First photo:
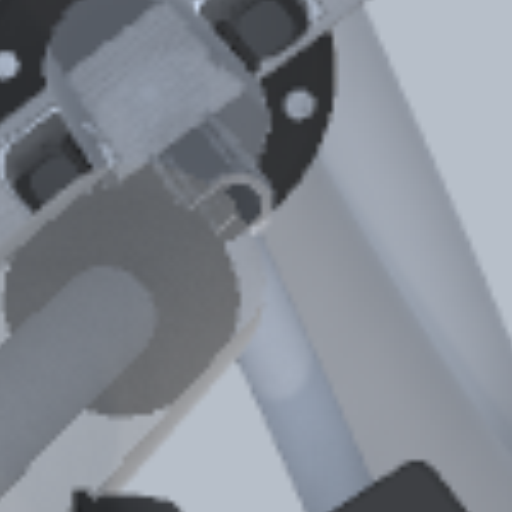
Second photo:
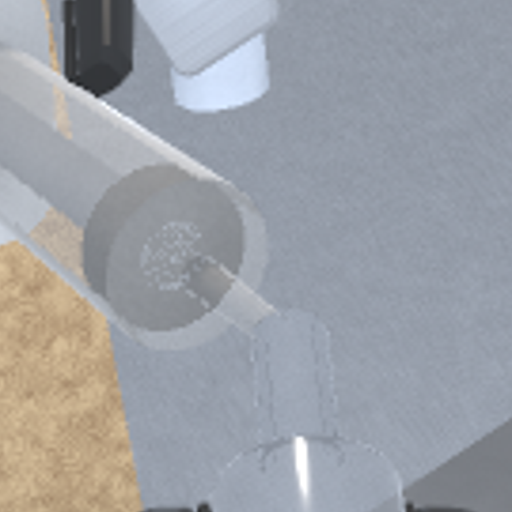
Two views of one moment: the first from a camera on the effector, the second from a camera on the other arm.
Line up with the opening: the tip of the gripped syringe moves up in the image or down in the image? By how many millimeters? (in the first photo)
down, 1.2 mm

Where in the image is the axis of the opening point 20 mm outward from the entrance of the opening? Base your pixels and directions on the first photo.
(289, 284)

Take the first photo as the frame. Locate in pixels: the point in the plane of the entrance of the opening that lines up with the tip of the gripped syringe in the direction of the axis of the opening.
(209, 198)

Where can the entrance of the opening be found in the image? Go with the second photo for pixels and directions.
(288, 332)

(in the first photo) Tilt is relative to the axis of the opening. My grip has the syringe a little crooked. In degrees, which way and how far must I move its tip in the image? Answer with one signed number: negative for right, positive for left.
33°

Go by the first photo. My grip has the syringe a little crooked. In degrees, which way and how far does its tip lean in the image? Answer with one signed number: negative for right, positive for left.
-33°

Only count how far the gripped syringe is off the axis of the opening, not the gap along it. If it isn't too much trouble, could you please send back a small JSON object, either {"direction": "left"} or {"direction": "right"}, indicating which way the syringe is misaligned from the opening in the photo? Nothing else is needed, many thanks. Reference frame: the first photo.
{"direction": "left"}

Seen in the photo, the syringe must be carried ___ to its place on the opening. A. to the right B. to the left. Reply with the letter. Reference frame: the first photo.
A

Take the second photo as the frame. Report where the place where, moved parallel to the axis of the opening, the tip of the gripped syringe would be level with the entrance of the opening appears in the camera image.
(274, 349)

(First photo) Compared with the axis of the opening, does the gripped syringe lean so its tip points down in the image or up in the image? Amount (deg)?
up, 1°

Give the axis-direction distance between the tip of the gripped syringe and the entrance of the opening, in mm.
3.0 mm

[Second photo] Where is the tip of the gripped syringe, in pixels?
(273, 330)

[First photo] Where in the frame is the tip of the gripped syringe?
(216, 208)

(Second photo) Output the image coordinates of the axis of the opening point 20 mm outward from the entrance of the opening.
(276, 212)

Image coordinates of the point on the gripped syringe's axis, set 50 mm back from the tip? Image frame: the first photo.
(31, 388)

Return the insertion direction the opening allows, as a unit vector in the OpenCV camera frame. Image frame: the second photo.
[0.00, 0.81, -0.58]

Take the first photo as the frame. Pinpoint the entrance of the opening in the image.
(234, 209)

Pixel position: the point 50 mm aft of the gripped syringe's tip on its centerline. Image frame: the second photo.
(93, 196)
